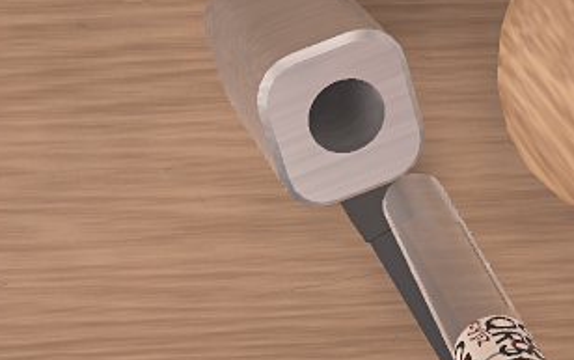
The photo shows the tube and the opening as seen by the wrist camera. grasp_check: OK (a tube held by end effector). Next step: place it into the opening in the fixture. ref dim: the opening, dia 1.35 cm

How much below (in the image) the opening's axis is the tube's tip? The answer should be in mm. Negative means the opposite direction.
0

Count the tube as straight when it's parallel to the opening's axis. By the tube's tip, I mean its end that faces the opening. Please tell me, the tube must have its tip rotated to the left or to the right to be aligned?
To the left.

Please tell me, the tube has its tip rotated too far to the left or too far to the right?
Too far to the right.

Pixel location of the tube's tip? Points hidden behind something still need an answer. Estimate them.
(413, 200)

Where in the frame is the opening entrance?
(346, 116)

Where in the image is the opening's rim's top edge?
(349, 78)

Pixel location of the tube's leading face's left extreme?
(384, 200)

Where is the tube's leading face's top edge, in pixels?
(415, 173)

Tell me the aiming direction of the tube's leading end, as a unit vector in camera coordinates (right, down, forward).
[-0.04, -0.41, 0.91]

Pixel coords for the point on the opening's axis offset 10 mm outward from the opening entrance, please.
(364, 137)

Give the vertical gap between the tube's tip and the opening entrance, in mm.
36 mm

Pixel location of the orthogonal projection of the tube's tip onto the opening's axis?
(416, 202)

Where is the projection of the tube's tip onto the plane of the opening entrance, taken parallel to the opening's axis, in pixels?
(343, 113)

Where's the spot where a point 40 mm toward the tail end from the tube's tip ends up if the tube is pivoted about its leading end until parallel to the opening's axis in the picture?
(516, 328)
